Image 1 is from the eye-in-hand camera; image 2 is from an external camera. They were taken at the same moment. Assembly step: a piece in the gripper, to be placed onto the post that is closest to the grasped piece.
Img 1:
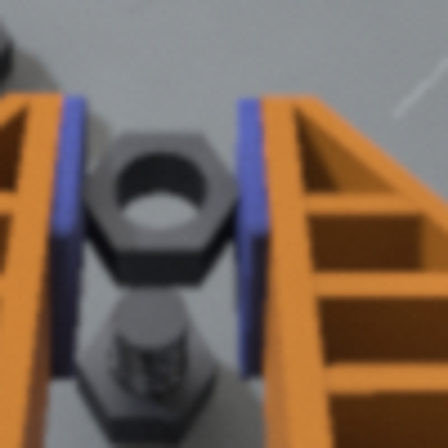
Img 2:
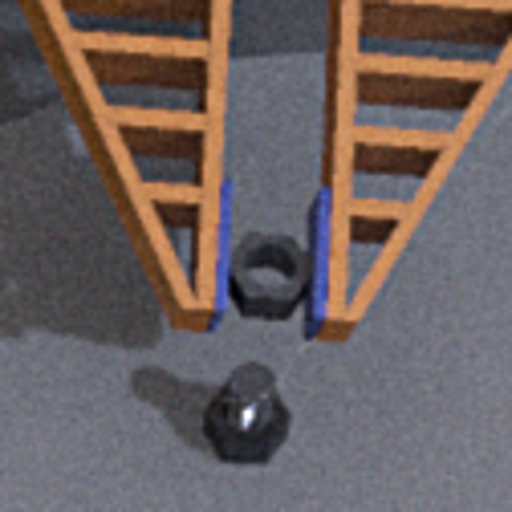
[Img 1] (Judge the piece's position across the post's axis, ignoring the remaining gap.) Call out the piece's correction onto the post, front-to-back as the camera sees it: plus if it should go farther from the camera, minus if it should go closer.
+2.5 mm
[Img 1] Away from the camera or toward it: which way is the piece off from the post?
toward
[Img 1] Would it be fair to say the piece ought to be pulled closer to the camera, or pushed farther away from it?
pushed
